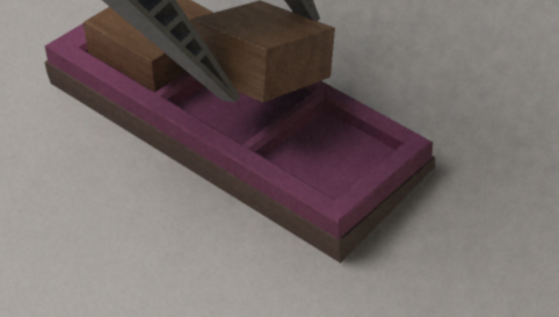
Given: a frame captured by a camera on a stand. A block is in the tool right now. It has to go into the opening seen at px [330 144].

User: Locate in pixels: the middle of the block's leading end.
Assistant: [259, 74]

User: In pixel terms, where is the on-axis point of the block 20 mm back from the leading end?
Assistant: [262, 30]

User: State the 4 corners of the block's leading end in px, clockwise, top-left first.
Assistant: [187, 70], [256, 48], [330, 77], [263, 102]

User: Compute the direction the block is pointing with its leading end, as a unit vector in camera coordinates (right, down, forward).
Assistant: [-0.13, 0.90, 0.40]

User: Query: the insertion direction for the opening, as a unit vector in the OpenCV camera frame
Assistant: [-0.07, 0.74, 0.67]

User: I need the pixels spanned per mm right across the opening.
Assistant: 2.4

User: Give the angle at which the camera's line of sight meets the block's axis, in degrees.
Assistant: 68°

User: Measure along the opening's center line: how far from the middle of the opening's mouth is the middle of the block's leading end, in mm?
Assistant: 16 mm

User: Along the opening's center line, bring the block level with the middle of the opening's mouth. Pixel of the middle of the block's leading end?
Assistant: [261, 102]

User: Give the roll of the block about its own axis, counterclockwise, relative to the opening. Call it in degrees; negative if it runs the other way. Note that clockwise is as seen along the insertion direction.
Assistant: 0

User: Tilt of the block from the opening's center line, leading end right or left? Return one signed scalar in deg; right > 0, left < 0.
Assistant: -6

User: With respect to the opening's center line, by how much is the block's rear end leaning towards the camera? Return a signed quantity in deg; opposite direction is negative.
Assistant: -18

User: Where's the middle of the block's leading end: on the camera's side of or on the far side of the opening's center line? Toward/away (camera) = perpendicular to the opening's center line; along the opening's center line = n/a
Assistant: far side

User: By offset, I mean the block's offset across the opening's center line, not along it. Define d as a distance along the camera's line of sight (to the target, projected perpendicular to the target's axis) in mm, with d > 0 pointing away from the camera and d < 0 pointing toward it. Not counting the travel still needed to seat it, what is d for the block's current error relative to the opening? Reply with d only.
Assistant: 28

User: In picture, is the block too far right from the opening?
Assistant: No

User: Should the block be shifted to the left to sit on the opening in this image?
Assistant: No
